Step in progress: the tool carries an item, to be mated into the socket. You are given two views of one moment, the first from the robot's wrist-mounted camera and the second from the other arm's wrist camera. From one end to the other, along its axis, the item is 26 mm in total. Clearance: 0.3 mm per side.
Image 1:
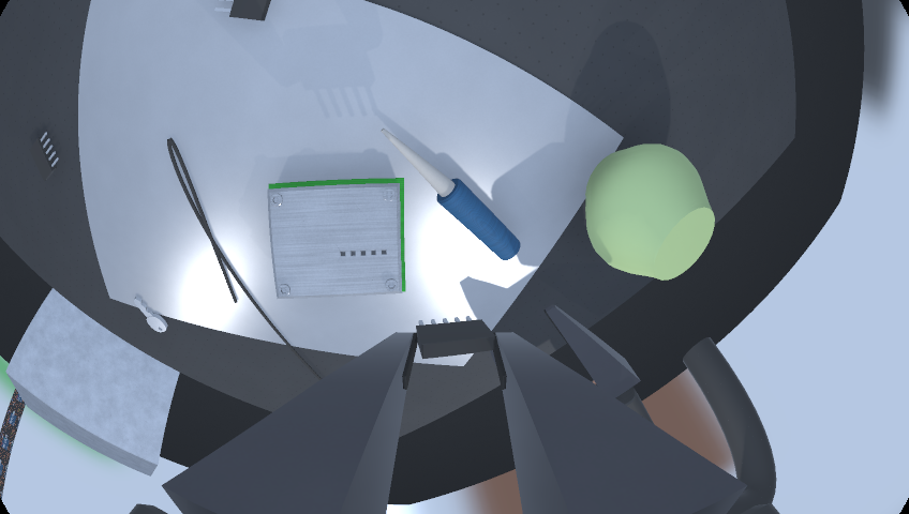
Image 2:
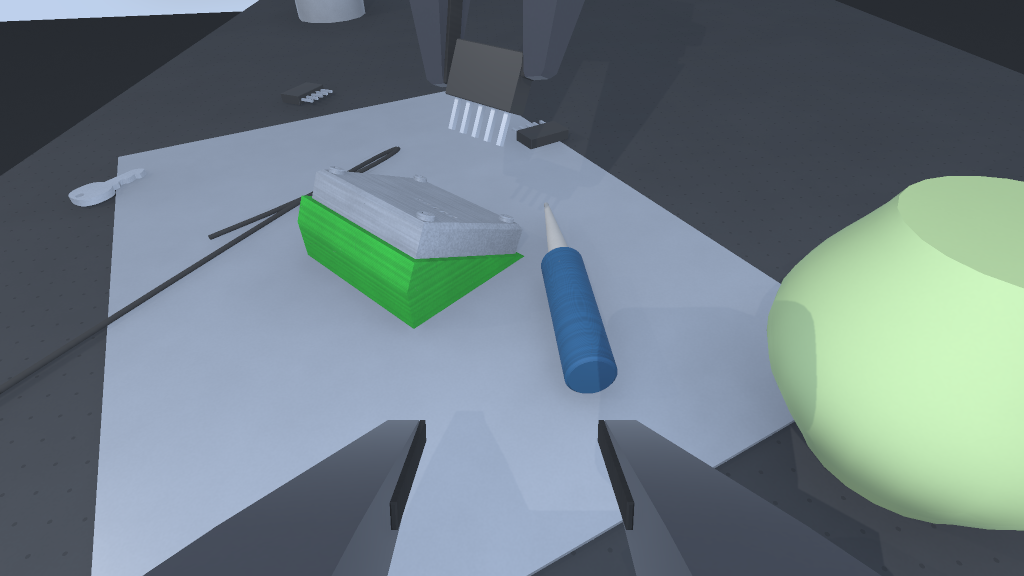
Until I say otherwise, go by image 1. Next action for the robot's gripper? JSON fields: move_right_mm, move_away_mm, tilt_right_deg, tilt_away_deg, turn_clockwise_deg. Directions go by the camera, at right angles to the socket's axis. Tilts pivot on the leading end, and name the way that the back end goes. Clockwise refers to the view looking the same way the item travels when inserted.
{"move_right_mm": -26.2, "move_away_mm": -31.2, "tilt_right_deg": 1, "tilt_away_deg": 0, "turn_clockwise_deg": 0}
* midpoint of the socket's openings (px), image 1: [363, 253]
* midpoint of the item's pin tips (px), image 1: [444, 319]
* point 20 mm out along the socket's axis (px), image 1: [362, 262]
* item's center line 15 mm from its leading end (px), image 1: [452, 335]
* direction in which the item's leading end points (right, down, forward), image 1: [-0.24, -0.21, 0.95]
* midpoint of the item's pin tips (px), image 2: [474, 137]
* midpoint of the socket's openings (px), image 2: [435, 207]
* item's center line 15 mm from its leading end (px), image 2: [487, 85]
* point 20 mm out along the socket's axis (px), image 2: [447, 156]
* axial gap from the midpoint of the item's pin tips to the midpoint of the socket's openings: 32.7 mm
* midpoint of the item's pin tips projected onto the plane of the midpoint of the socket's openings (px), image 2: [449, 239]
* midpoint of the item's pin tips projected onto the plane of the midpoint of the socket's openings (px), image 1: [430, 295]

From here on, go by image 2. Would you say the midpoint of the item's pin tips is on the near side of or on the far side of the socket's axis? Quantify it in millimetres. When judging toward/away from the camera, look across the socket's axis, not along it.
40.1 mm to the near side
